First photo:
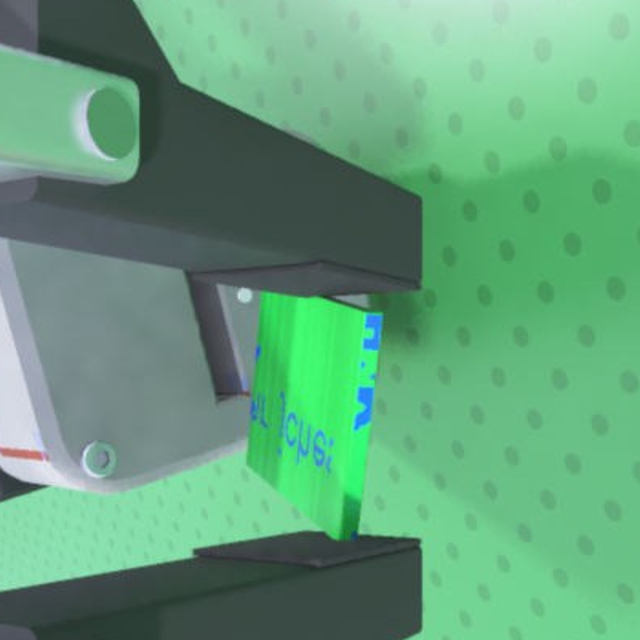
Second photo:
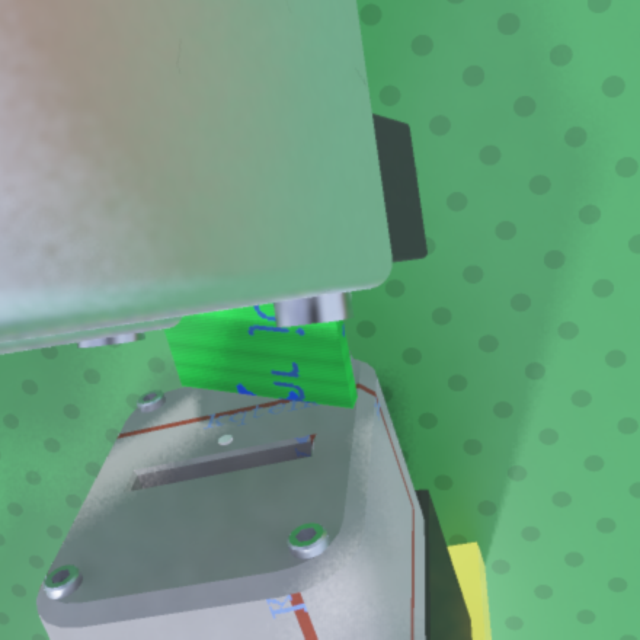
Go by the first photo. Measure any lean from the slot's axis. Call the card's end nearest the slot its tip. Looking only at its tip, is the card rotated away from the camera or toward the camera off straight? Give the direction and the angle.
Away from the camera, 13°

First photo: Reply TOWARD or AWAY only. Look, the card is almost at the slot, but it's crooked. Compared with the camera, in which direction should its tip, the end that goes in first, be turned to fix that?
TOWARD

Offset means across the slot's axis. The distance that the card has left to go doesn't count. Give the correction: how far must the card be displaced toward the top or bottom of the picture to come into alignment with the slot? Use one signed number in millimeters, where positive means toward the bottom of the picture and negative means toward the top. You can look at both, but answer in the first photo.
-10 mm

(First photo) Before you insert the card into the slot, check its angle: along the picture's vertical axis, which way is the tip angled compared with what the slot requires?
Up

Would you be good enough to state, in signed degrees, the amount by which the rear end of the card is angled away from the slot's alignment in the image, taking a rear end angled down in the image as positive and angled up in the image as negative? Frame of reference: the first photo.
+11°

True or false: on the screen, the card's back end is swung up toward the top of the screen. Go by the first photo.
False

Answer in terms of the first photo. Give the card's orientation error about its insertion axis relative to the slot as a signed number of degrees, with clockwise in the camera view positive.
16°

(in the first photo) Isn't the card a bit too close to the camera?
No

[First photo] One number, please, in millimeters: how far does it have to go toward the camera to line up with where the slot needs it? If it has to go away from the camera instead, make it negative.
+2 mm

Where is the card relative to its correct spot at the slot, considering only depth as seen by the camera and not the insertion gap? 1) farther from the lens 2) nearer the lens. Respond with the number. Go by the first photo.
1
